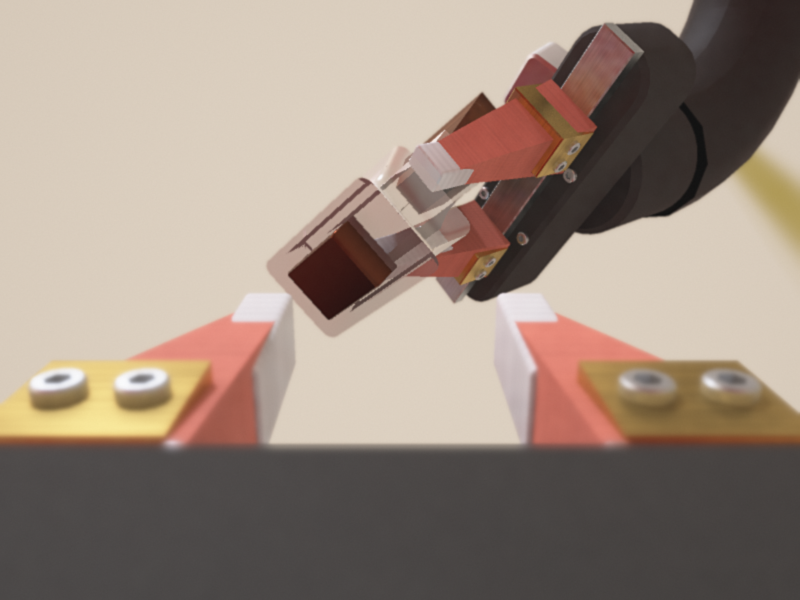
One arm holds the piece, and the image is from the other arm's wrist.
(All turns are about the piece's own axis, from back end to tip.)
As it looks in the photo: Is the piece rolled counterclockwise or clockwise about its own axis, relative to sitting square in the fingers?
clockwise

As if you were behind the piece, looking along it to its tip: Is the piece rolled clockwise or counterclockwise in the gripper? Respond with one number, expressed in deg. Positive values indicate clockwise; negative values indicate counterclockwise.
-18
